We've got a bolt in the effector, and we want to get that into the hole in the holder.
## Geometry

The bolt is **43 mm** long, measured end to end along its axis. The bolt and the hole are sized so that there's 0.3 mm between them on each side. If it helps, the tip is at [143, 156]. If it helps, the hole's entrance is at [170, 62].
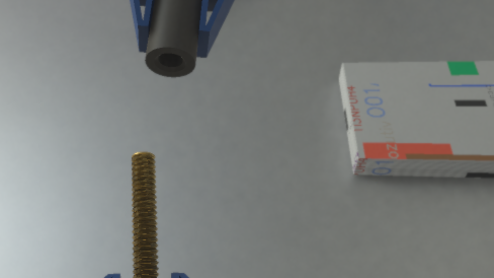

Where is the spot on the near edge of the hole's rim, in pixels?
[171, 55]
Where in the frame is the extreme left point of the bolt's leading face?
[131, 156]
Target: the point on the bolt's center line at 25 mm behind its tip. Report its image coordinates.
[145, 259]
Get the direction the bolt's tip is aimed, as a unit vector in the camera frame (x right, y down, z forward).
[0.00, -0.89, 0.47]
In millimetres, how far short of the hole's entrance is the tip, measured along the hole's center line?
28.4 mm
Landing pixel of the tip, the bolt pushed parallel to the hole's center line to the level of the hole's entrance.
[157, 61]
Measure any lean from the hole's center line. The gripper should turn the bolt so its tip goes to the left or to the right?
So the tip goes to the right.
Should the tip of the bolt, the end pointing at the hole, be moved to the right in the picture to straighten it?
Yes
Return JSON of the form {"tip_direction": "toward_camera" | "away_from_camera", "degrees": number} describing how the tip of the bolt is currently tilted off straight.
{"tip_direction": "toward_camera", "degrees": 2.0}
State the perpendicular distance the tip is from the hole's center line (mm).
3.5 mm
